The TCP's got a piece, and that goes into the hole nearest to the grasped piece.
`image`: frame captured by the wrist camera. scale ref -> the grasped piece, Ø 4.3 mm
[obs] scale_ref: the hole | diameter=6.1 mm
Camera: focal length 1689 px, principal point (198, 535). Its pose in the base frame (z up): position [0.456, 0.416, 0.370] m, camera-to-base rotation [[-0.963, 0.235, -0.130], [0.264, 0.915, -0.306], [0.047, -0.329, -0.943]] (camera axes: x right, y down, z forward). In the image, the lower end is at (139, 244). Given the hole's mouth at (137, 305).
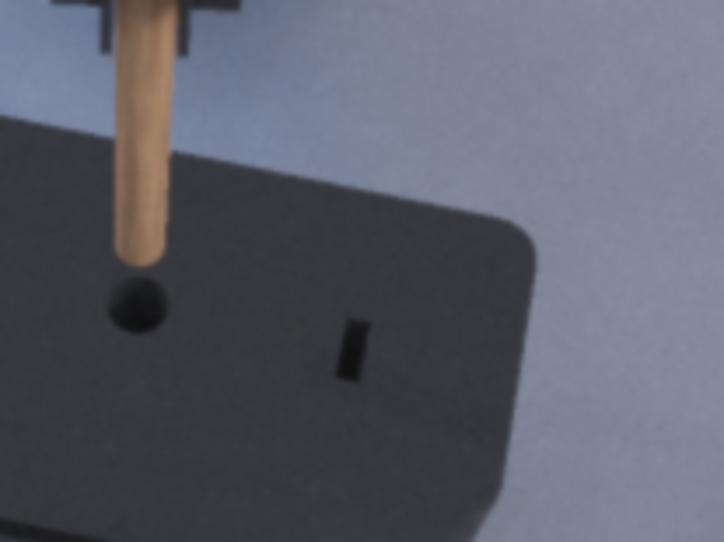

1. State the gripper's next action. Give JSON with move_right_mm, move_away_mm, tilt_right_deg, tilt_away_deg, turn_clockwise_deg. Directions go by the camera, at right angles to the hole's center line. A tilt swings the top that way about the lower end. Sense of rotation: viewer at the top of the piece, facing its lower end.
{"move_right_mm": 0.0, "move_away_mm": 0.0, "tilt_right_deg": 0, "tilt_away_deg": 0, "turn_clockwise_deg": 0}
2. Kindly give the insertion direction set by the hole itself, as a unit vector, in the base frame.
[0.00, 0.00, -1.00]
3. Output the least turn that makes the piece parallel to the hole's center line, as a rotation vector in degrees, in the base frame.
[0, 0, 0]
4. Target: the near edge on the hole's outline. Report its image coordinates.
(136, 333)
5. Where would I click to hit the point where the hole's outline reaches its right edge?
(169, 306)
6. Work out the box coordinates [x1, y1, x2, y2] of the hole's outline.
[106, 276, 169, 333]
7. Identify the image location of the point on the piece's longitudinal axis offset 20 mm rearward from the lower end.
(142, 117)
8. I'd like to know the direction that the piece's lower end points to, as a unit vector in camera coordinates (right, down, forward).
[-0.05, 0.33, 0.94]
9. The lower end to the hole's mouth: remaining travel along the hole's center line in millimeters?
11.8 mm
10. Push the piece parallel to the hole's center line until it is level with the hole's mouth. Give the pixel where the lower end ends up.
(137, 304)
